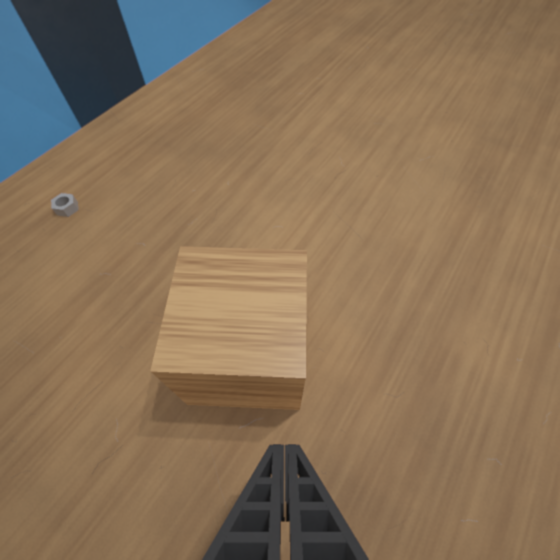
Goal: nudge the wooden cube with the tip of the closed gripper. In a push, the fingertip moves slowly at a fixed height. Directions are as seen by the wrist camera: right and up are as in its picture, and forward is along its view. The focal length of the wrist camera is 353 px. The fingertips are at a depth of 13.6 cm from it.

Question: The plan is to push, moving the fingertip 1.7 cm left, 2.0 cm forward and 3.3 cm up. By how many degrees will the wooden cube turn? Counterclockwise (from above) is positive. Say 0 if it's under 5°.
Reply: 0

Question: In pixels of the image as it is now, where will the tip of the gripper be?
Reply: (245, 355)
